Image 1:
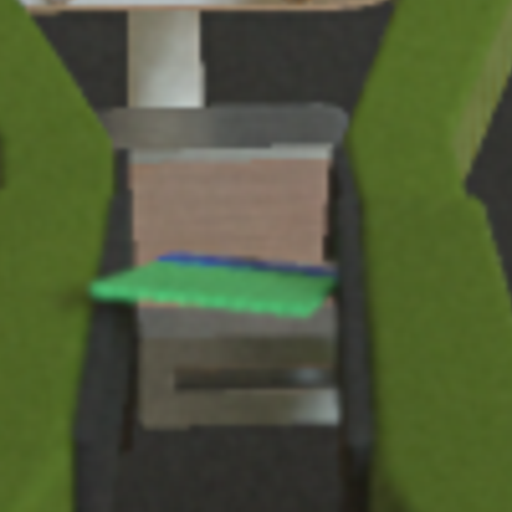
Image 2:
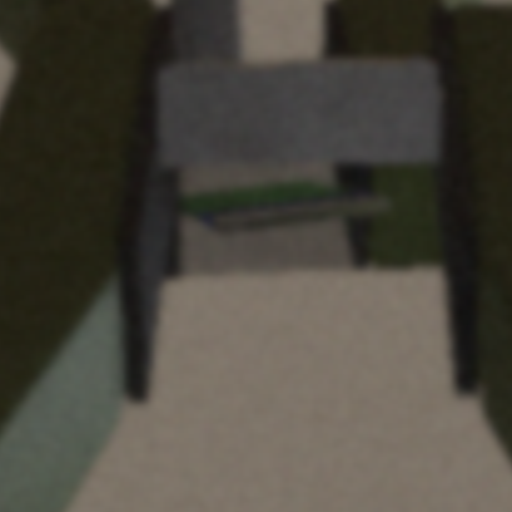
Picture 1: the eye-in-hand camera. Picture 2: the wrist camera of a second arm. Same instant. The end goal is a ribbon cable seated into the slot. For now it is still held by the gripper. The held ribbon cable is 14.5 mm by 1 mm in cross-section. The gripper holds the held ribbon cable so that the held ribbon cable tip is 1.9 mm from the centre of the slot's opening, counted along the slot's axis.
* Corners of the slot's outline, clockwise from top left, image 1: (173,371), (353,367), (353,387), (173,392)
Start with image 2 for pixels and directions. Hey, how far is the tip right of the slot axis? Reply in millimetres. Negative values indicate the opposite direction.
+0.1
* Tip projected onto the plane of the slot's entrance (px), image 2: (306,218)
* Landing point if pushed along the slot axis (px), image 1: (261,262)
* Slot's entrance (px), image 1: (263,379)
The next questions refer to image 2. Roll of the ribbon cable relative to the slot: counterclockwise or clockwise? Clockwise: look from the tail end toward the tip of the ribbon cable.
Clockwise
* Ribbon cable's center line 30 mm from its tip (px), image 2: (240,193)
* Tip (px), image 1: (264,264)
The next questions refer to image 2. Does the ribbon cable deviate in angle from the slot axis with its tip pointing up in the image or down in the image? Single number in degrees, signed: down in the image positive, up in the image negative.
-1
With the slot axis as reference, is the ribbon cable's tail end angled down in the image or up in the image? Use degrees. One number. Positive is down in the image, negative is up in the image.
+1
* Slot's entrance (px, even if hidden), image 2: (306,101)
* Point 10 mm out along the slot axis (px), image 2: (308,98)
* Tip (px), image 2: (307,216)
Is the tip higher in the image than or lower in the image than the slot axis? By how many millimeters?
Lower, 9.1 mm
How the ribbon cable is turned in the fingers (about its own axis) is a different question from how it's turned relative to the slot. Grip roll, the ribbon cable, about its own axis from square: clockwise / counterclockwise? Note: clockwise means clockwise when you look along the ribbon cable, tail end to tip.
Clockwise
